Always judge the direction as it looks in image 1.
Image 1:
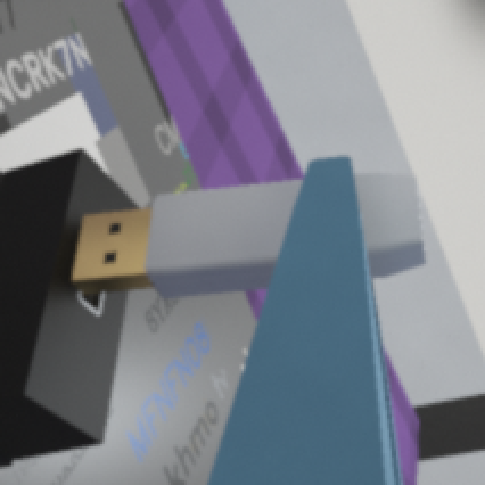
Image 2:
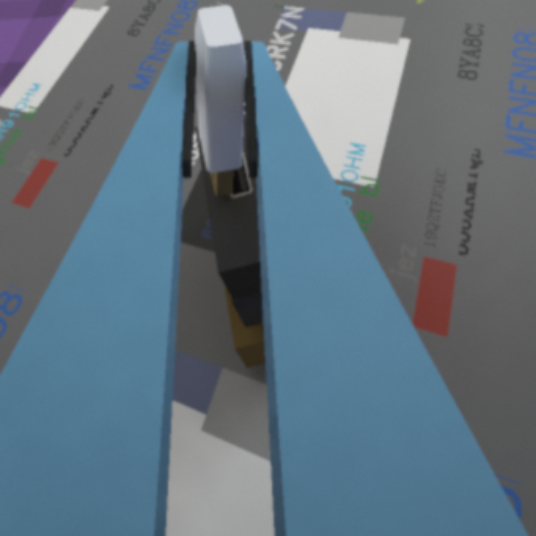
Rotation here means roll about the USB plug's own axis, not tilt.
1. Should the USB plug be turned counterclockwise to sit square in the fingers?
No
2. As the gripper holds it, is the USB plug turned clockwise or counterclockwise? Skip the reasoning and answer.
Counterclockwise
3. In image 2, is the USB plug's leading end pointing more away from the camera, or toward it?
Away
